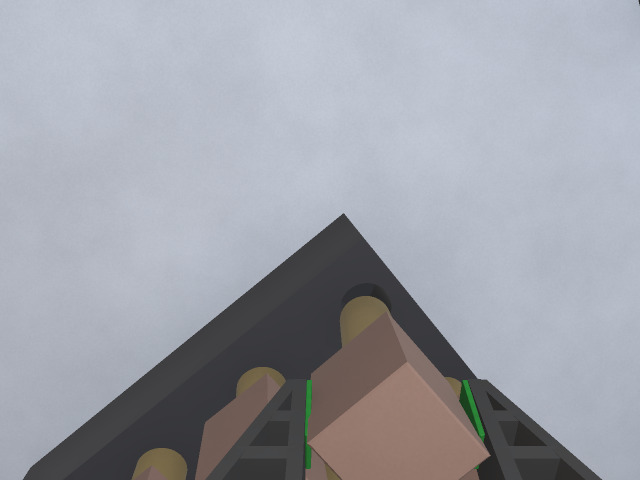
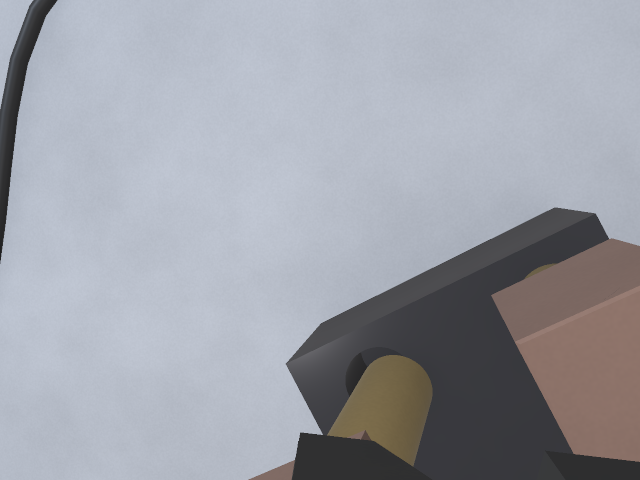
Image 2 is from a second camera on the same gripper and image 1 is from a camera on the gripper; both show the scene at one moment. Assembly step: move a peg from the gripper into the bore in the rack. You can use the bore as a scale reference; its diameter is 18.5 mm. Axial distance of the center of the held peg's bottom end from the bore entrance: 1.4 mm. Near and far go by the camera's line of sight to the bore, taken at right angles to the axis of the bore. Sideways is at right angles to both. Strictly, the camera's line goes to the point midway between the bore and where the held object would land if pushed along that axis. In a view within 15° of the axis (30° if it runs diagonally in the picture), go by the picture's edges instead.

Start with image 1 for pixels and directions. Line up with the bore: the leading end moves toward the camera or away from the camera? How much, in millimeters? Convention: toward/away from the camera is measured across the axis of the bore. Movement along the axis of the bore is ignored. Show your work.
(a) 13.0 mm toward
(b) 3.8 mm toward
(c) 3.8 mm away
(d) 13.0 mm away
Image 1: leading end at (365, 321), bore at (365, 308)
Image 2: leading end at (396, 388), bore at (380, 382)
Let g be the gap along the axis, d the offset away from image 1's camera, and s the offset to the right in image 1
s ≈ -2.2 mm
In image 1 it looks 4.0 mm out along the axis: 0.38 g + 0.93 d + 0.01 s = 4.0
In image 2 it looks 0.4 mm out along the axis: 0.33 g - 0.49 d - 0.81 s = 0.4
Solving: g = 1.4 mm, d = 3.8 mm
Answer: b
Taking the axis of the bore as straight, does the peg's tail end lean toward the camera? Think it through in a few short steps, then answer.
If it were straight, the peg would be seen about 23° from end-on
It's seen about 16° from end-on
Its tail end leans 23 - 16 = 7° toward the camera, so its leading end points away from the camera
Answer: yes
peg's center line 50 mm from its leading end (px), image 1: (378, 372)
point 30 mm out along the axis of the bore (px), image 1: (383, 341)
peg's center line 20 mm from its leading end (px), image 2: (380, 425)
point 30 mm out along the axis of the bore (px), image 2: (366, 428)
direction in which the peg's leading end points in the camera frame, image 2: [0.29, -0.19, 0.94]
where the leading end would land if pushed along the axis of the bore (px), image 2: (396, 387)
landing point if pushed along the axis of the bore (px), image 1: (364, 319)
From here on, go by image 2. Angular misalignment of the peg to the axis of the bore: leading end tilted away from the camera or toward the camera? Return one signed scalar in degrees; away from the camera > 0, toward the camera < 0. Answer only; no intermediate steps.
-6
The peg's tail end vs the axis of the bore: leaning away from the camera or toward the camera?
away
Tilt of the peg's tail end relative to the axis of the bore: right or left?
left
